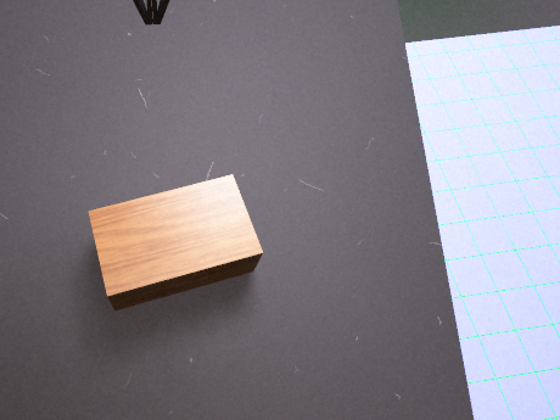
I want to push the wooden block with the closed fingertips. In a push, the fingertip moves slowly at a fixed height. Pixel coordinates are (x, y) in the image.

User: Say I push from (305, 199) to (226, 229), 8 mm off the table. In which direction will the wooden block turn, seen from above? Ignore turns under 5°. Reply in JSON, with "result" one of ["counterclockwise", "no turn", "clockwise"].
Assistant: {"result": "no turn"}
